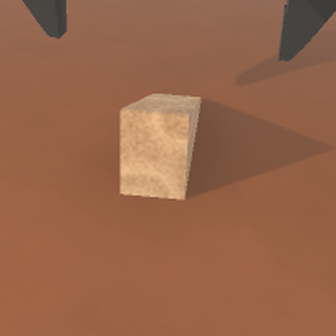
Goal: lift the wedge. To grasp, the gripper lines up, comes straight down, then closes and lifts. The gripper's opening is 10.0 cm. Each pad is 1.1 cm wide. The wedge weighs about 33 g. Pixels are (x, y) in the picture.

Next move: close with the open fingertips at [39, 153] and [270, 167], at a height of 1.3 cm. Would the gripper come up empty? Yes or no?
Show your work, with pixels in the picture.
Way in: clear.
The fingers overlap it by 2.7 cm from their tips.
Width at the pads: 2.7 cm
Once gripped, the pads press on it head-on.
Weight: about 33 g
Center of mass: [164, 130], 2.4 cm horizontally from the middle of where it's gripped
The pads can hold that.
Answer: No
